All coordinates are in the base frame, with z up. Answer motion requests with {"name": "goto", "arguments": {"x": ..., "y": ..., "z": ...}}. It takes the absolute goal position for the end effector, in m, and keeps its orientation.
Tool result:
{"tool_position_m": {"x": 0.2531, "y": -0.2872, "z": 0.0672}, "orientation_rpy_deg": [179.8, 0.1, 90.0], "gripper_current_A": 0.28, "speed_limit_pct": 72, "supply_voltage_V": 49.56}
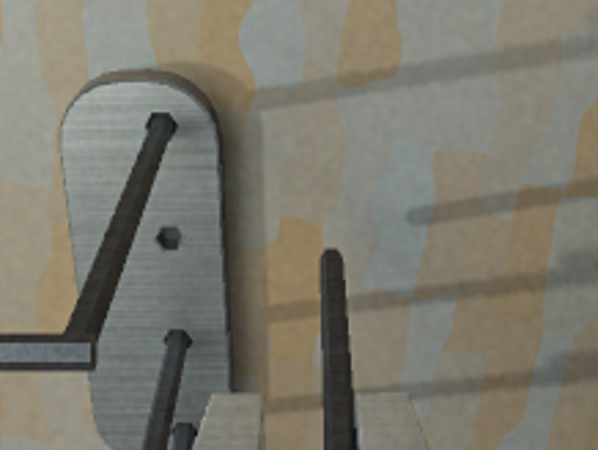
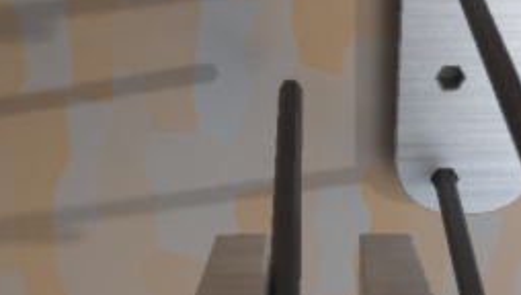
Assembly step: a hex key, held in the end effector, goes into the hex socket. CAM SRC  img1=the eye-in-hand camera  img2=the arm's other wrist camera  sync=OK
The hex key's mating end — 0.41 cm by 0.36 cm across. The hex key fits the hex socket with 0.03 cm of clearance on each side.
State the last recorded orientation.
[179.8, 0.1, 90.0]
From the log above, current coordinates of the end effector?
{"x": 0.2531, "y": -0.2872, "z": 0.0672}
